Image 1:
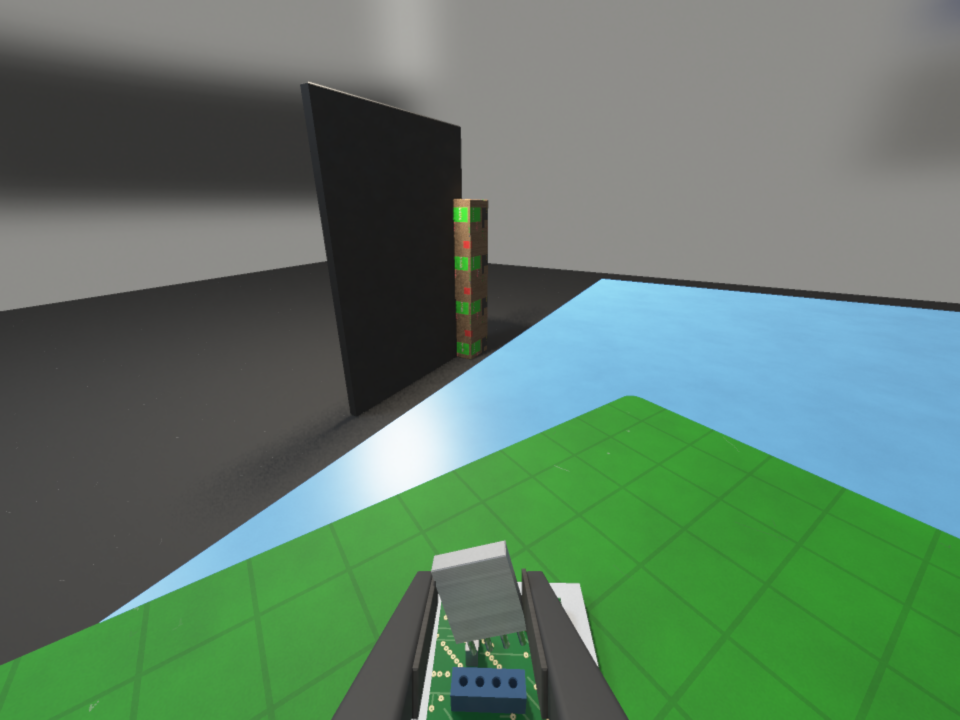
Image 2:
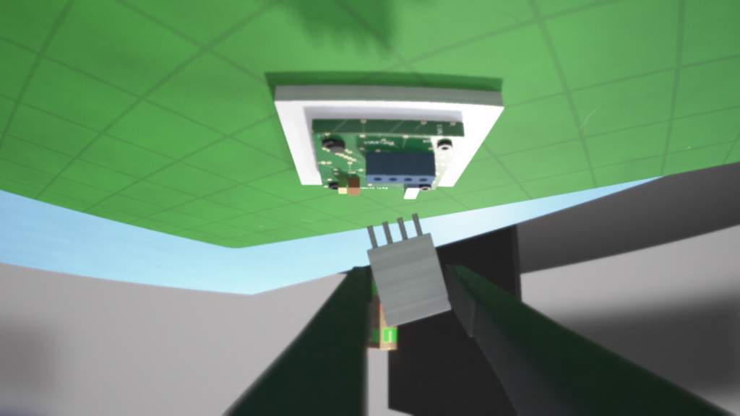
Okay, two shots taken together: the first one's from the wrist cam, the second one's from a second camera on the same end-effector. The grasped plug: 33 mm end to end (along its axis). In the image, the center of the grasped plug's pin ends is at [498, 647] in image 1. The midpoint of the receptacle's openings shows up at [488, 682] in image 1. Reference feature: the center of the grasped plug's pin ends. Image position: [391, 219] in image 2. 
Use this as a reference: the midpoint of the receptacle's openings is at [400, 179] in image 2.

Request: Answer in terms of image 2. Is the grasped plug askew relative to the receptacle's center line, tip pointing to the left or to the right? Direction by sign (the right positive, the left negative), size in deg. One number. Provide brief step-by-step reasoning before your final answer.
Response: Tip at [391, 219]
30 mm back along its center line: [416, 308]
If it were straight, that would be at [393, 312]
The difference has a component of 23.3 px to the right
At about 3.13 px/mm, that's 23.3 / 3.13 = 7.4 mm
Its rear end leans asin(7.4 / 30) = 14° that way, so its tip points to the left
Answer: -14
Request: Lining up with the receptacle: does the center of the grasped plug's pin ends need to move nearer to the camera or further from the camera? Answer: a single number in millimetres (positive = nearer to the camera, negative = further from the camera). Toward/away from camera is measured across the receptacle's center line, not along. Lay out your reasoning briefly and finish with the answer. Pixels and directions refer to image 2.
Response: Image 2: tip at [391, 219], receptacle at [400, 179]
Image 1: tip at [498, 647], receptacle at [488, 682]
Let g be the gap along the axis, d the offset away from image 2's camera, and s the offset to the right in image 2
s ≈ -3.1 mm
In image 2 it looks 13.0 mm out along the axis: 0.94 g + 0.35 d = 13.0
In image 1 it looks 8.0 mm out along the axis: 0.45 g + 0.89 d - 0.1 s = 8.0
Solving: g = 13.1 mm, d = 2.0 mm
Answer: 2.0
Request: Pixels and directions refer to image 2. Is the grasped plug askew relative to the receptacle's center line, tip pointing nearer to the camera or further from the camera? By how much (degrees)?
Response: nearer, 11°
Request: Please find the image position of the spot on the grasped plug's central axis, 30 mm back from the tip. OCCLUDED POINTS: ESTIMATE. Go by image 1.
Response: [471, 564]
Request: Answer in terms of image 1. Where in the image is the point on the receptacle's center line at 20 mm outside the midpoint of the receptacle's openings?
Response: [489, 640]
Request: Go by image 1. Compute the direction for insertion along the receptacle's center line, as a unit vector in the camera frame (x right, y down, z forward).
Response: [0.00, 0.92, 0.39]
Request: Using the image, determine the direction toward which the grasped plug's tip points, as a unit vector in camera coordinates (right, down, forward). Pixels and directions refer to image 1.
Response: [0.26, 0.94, 0.22]
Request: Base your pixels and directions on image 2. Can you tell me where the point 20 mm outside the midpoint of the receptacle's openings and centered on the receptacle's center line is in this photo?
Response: [401, 238]
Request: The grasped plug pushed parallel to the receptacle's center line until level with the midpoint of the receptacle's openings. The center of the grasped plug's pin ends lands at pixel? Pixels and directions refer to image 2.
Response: [391, 181]
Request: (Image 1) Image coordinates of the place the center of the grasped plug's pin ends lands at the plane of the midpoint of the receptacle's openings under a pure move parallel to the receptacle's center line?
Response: [497, 673]
